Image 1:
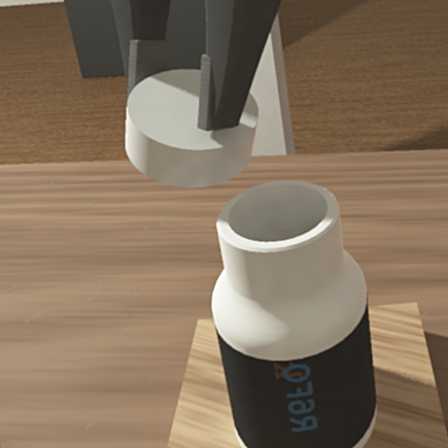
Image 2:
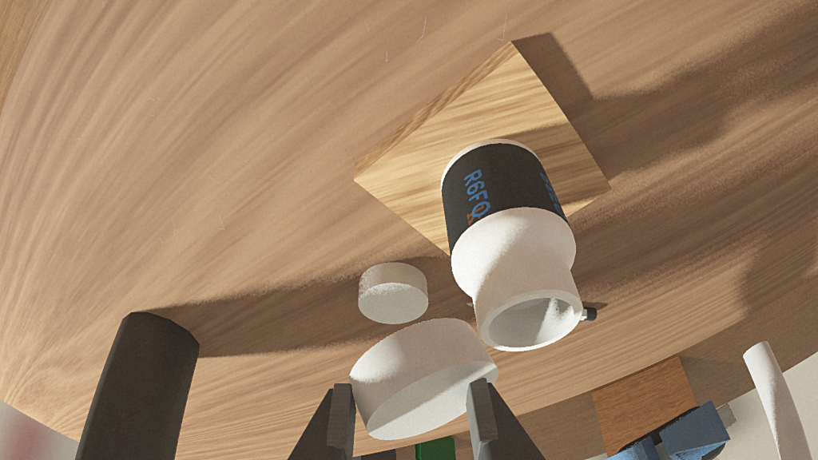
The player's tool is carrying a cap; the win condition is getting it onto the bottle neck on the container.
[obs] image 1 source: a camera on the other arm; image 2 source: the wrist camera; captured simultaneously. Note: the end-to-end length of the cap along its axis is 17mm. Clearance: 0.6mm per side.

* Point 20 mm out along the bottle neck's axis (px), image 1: (269, 155)
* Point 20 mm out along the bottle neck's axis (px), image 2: (543, 373)
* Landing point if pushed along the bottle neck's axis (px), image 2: (411, 330)
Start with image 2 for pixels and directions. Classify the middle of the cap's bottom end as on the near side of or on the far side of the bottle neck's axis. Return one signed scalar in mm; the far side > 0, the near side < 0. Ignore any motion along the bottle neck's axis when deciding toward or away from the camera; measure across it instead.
-8.8
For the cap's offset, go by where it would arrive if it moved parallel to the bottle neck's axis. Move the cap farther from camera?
Yes
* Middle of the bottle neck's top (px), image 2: (531, 324)
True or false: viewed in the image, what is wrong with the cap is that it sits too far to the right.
False
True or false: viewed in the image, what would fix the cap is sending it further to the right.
True
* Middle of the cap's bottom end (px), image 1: (190, 143)
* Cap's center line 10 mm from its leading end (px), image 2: (425, 386)
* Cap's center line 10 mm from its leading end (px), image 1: (192, 121)
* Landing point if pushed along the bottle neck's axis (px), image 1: (195, 173)
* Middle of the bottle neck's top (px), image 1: (277, 211)
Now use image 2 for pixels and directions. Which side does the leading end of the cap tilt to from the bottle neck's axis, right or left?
Left
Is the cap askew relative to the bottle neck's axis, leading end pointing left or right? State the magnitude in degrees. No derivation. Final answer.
21 degrees left
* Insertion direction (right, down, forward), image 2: [-0.03, -0.69, 0.72]
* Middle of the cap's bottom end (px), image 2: (413, 362)
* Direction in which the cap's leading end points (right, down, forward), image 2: [-0.39, -0.62, 0.68]
